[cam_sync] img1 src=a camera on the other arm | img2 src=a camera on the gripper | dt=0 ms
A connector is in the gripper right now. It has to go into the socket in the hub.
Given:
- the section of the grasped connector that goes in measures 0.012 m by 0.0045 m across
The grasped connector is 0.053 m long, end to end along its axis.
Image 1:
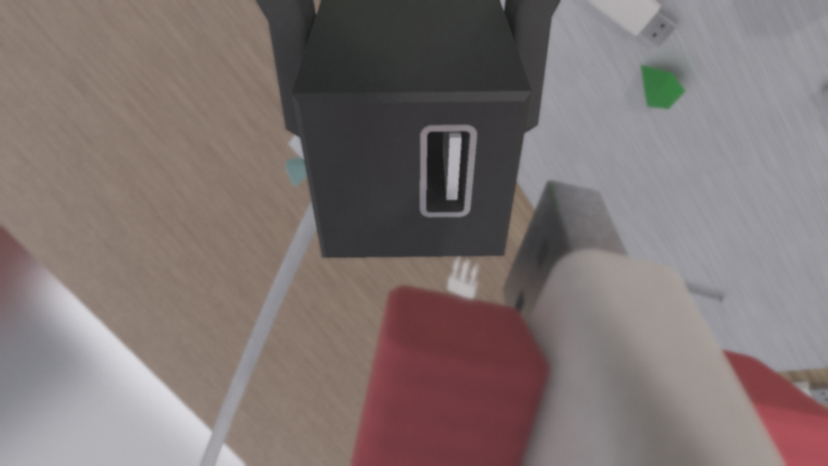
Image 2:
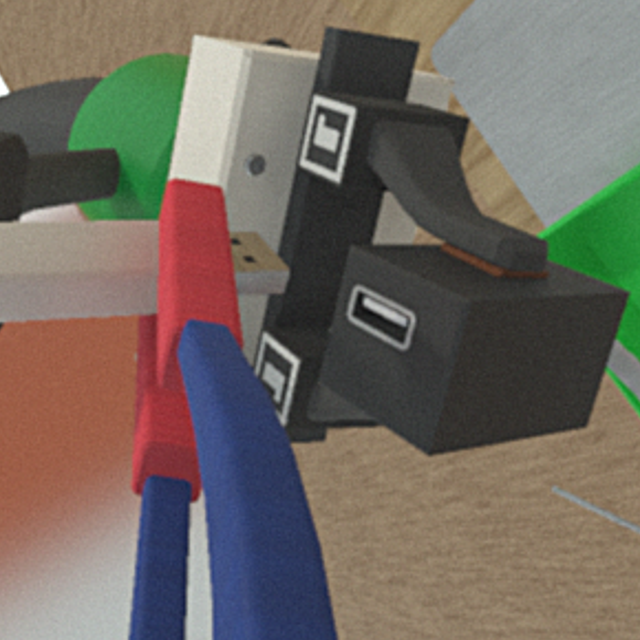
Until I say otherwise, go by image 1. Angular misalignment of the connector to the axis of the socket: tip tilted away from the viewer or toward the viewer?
Away
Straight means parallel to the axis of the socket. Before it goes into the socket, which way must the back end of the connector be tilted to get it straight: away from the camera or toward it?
The back end must be tilted 10° away from the camera.
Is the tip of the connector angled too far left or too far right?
Too far right
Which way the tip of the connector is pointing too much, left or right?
It points too much to the right.
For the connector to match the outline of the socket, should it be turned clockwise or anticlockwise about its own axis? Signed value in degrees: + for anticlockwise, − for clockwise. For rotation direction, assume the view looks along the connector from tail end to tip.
12
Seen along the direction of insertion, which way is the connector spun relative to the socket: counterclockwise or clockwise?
It's spun clockwise.
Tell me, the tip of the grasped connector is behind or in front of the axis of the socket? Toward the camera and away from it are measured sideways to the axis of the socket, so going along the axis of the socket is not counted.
In front
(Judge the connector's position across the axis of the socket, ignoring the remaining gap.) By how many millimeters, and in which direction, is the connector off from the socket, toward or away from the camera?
6 mm toward the camera
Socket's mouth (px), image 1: [446, 174]
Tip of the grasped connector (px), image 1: [547, 242]
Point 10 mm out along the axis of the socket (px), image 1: [451, 230]
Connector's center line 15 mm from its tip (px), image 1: [582, 381]
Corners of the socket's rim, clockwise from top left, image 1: [427, 131], [470, 130], [464, 212], [425, 212]
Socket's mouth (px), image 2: [380, 316]
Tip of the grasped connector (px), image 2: [270, 261]
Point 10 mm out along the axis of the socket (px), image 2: [336, 319]
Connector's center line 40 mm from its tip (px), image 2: [28, 269]
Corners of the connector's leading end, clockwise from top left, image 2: [256, 230], [291, 269], [283, 294], [250, 253]
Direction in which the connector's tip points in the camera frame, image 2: [0.93, -0.01, 0.37]
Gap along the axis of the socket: 20 mm
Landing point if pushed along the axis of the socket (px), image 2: [358, 259]
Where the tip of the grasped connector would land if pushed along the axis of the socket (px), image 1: [513, 120]
